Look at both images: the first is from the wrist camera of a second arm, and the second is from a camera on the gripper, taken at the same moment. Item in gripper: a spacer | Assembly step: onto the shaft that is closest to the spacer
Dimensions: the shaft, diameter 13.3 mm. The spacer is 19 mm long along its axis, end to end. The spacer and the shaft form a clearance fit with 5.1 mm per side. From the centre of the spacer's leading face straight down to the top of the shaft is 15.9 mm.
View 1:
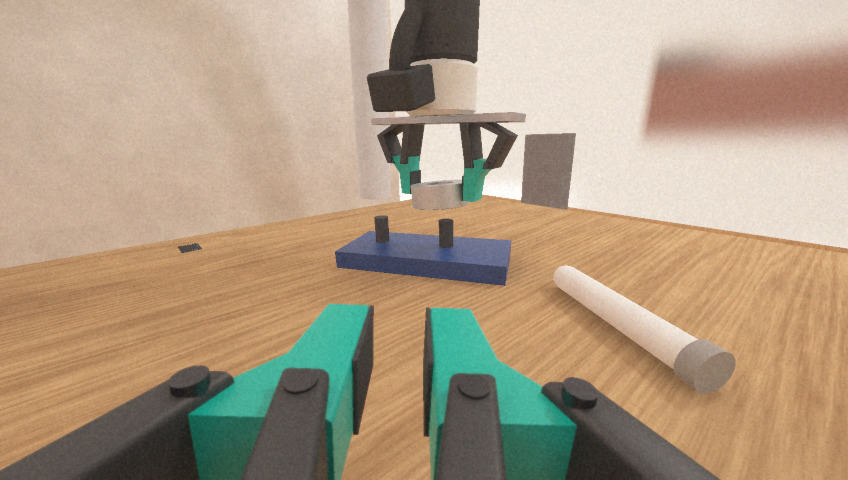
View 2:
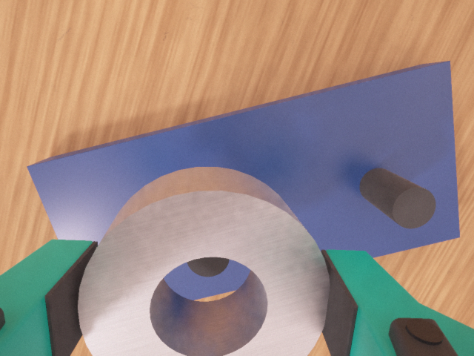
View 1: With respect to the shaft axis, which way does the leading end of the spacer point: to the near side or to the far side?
near side
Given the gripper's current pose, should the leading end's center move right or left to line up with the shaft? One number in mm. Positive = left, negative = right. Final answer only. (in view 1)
-4
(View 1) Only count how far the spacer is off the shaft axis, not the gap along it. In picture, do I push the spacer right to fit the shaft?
Yes
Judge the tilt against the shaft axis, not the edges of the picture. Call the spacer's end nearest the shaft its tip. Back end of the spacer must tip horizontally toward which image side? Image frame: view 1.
Right
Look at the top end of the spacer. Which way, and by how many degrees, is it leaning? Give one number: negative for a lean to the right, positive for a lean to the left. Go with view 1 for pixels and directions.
+3.8°
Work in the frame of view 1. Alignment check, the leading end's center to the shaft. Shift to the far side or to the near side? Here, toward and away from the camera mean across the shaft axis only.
far side
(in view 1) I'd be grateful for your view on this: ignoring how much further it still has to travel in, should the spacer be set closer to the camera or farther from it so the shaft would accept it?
farther
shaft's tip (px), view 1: (446, 220)
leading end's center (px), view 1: (441, 204)
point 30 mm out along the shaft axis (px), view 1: (445, 187)
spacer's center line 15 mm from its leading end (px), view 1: (439, 187)
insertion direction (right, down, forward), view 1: [0.03, 0.95, 0.30]
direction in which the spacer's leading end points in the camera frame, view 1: [0.09, 0.96, 0.26]
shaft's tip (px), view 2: (207, 257)
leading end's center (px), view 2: (206, 261)
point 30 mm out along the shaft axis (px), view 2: (202, 327)
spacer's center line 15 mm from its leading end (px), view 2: (209, 298)
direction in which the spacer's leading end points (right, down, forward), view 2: [-0.12, -0.27, 0.96]
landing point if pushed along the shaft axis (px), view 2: (209, 234)
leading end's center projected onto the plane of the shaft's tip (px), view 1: (441, 222)
